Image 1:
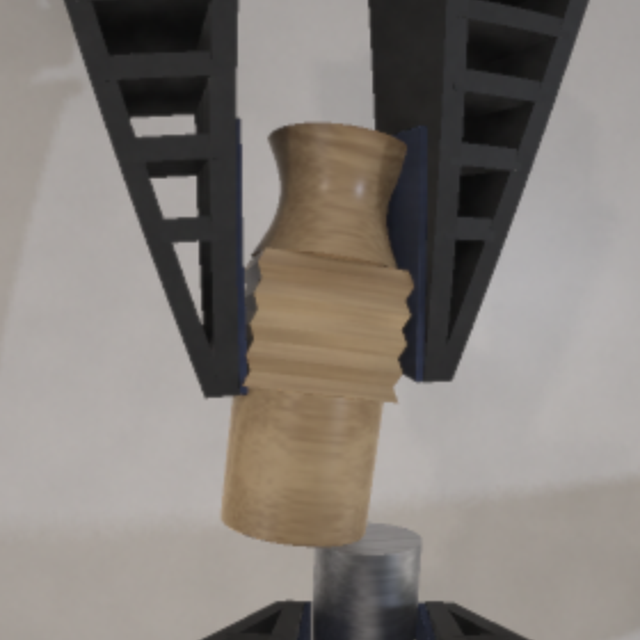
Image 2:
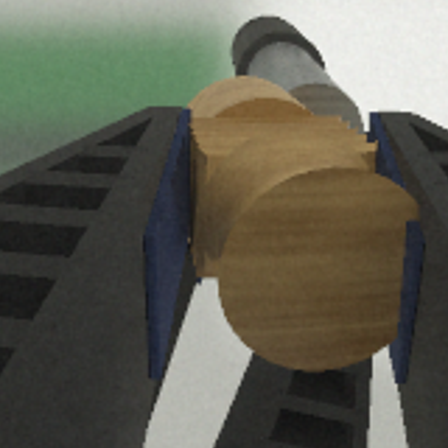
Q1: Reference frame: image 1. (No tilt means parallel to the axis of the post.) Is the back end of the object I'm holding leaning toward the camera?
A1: No.

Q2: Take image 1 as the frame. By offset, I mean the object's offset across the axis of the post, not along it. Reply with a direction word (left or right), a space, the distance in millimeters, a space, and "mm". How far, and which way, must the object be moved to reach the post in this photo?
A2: right 11.2 mm

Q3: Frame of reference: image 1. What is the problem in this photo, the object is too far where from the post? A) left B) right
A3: A

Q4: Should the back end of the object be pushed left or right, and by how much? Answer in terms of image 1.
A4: Left, 6°

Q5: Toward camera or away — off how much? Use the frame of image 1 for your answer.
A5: 4.0 mm toward the camera.
